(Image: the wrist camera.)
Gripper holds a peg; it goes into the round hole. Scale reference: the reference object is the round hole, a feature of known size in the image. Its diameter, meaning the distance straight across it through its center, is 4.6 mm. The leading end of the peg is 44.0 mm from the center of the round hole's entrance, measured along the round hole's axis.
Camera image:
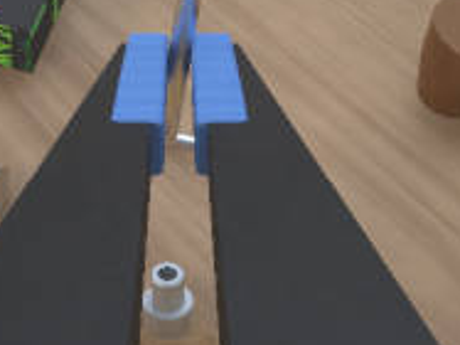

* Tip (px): (165, 140)
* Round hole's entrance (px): (167, 273)
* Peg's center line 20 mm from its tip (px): (179, 55)
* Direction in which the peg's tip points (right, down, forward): [-0.14, 0.89, 0.44]
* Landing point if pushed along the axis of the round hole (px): (167, 290)
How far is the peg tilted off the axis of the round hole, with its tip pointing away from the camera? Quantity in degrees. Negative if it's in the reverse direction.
0
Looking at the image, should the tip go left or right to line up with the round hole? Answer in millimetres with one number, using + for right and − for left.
0
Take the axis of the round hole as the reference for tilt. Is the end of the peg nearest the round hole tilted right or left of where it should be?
left
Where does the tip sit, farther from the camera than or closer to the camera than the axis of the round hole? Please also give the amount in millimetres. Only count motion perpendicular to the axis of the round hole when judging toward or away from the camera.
5 mm closer
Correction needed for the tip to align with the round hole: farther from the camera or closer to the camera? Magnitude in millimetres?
5 mm farther
